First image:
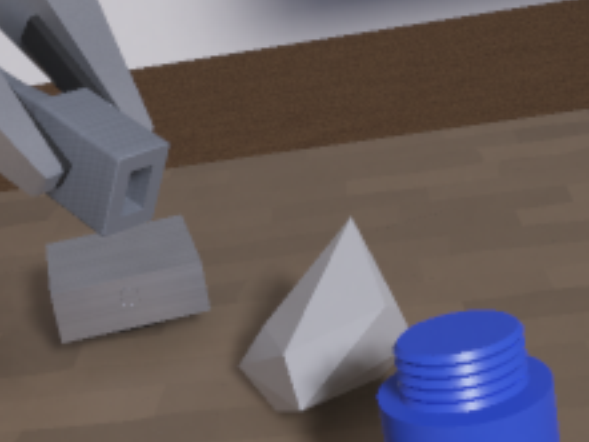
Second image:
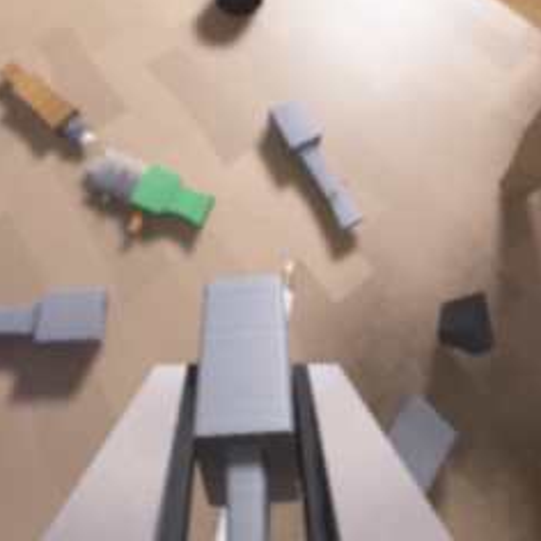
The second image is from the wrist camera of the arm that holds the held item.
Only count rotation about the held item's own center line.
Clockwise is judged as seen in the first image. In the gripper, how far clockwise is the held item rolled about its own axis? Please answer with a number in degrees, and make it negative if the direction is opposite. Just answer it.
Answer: 6

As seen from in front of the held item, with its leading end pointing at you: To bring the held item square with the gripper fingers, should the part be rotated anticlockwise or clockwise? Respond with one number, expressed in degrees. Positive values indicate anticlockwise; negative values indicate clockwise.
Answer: 6

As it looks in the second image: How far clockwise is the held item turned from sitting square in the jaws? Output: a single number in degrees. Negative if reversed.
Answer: -6

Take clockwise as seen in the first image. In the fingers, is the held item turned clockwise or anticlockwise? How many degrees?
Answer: Clockwise, 6°
